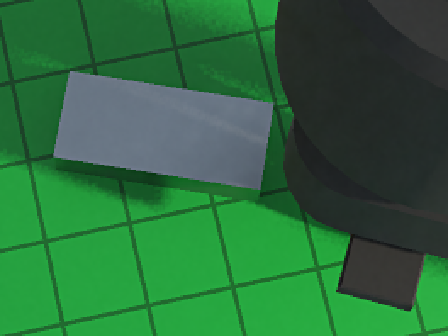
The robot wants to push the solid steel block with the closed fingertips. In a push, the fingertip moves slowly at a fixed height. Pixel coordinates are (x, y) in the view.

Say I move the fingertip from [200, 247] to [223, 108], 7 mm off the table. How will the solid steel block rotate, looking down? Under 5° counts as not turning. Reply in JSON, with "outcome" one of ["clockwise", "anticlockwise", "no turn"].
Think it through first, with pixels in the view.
In the view, it goes mostly up.
The center of mass is at [163, 136].
The push's line passes right of the center of mass.
Pushing up, right of the center of mass, turns it counterclockwise.
Answer: {"outcome": "anticlockwise"}
